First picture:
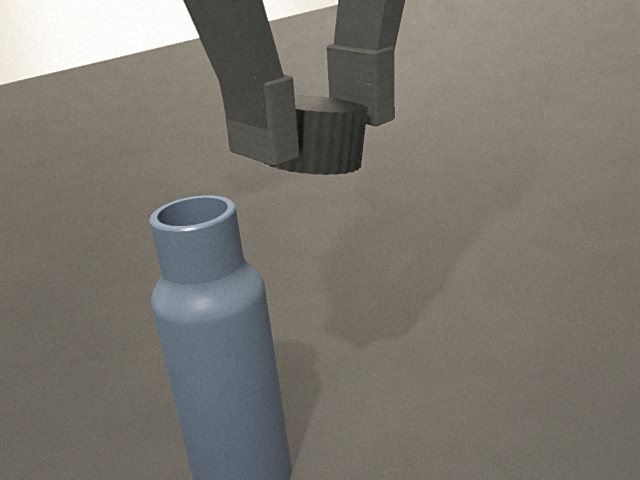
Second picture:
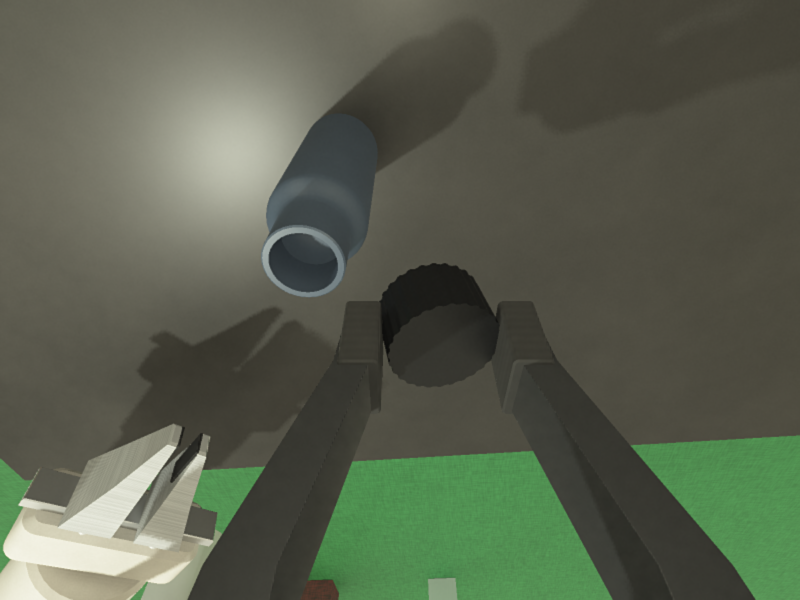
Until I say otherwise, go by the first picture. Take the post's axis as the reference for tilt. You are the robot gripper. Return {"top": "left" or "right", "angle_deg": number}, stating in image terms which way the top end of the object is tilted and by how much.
{"top": "right", "angle_deg": 11.0}
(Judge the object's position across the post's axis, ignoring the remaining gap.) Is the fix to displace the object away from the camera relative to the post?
No
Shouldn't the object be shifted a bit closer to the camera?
Yes
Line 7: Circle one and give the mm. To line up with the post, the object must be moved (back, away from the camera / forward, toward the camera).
Forward, toward the camera, 12.9 mm
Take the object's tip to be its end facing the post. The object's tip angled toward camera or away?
toward
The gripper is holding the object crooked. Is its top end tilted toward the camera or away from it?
away
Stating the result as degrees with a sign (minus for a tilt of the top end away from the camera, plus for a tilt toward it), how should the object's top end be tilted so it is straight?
+4.3°
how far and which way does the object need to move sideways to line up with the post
36.6 mm left
